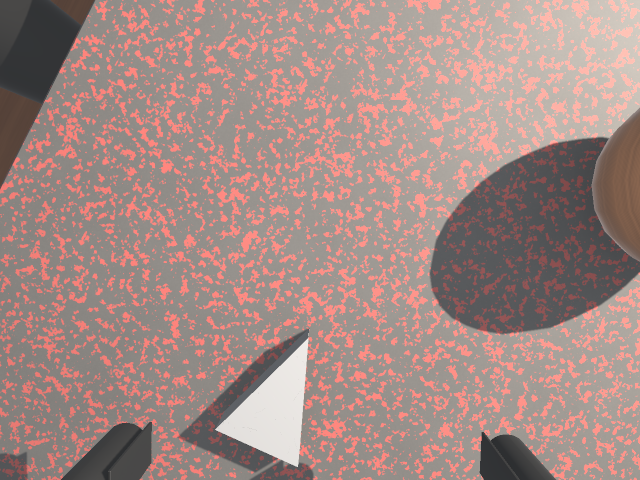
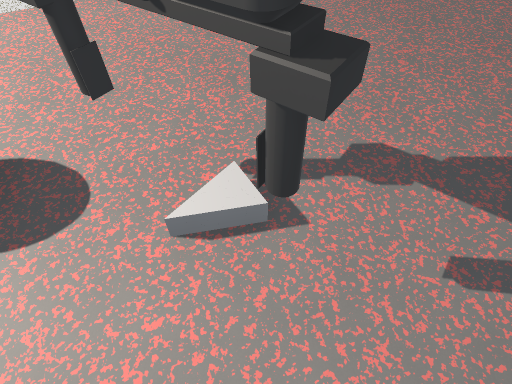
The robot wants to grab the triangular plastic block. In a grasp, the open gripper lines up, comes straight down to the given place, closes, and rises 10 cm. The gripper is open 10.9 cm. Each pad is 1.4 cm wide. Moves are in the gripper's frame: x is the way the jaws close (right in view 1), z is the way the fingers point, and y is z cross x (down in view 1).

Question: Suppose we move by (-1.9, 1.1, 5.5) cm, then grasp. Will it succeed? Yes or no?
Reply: Yes

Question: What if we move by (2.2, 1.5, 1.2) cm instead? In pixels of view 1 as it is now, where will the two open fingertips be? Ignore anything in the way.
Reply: (224, 467) and (525, 476)

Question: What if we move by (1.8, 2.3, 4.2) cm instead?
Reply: (231, 444) and (481, 451)

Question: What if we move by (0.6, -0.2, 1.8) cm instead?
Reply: (186, 411) and (477, 420)

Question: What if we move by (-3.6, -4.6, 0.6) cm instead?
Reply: (54, 299) and (373, 308)

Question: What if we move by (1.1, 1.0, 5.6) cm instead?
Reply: (223, 400) and (457, 407)

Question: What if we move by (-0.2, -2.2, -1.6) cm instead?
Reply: (122, 397) and (497, 409)
